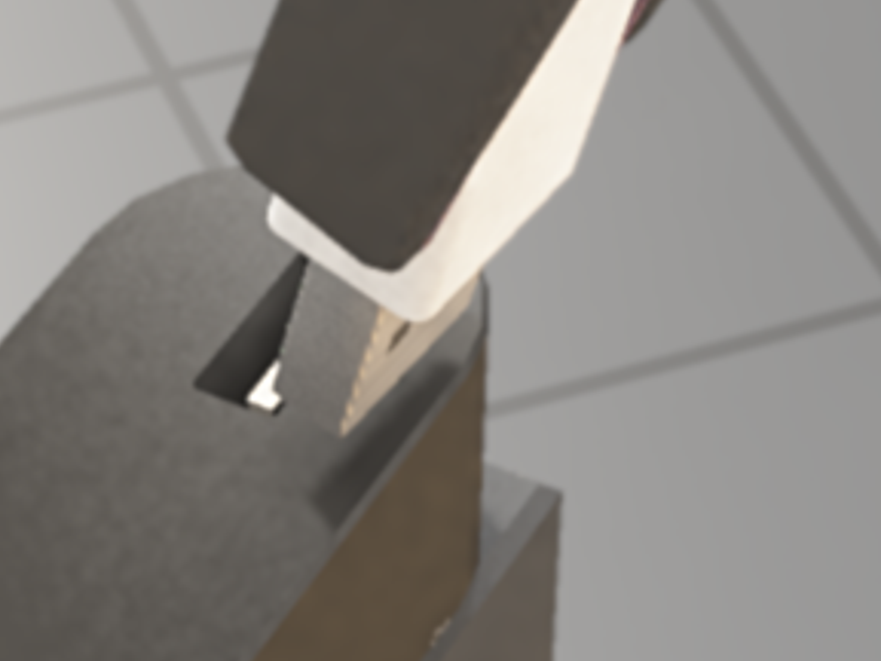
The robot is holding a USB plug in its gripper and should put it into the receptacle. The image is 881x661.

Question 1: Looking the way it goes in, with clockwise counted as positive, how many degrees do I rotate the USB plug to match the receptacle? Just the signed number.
-5.3
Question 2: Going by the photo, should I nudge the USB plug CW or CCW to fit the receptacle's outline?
Nudge it 5.3° CCW.
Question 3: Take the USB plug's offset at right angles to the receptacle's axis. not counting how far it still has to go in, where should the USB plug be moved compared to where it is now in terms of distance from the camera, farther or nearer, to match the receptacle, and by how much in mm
farther, 4.0 mm
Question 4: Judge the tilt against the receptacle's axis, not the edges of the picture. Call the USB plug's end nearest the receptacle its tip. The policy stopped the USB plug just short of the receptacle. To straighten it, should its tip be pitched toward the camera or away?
Its tip should be pitched toward the camera.
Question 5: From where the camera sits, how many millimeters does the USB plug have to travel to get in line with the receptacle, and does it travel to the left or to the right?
4.0 mm, to the left
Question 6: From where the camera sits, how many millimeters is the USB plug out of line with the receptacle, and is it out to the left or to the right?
4.0 mm, to the right
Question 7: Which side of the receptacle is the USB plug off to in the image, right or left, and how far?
Right, 4.0 mm
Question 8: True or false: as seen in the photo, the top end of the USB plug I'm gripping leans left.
False
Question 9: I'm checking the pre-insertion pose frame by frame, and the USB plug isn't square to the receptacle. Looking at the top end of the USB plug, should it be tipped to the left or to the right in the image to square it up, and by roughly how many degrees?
To the left, about 11.1°
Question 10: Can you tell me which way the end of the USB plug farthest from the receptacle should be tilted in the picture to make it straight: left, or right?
Left
